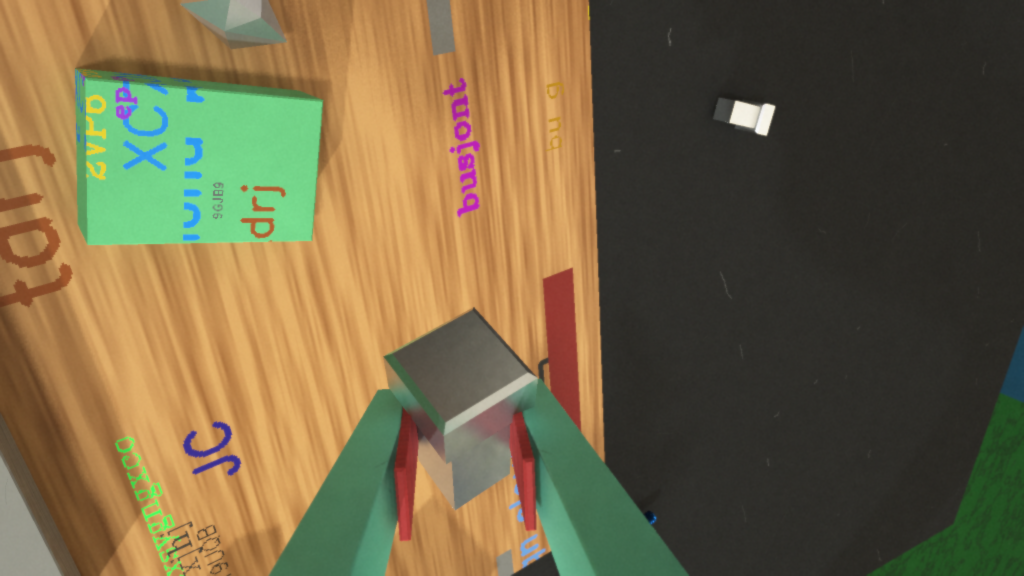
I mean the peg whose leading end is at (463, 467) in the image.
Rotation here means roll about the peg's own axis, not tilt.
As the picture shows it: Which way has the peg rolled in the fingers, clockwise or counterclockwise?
counterclockwise
